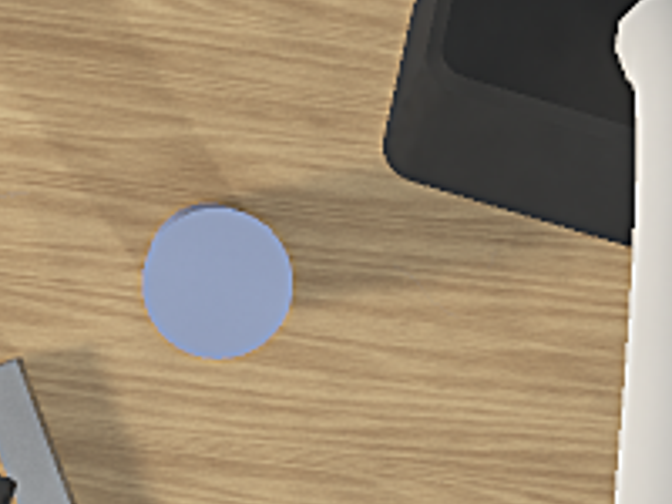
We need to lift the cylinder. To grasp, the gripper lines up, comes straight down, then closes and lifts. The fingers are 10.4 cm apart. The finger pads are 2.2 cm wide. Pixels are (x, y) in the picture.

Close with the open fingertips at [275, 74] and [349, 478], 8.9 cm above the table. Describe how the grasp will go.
A finger catches its edge, and pushes it aside.
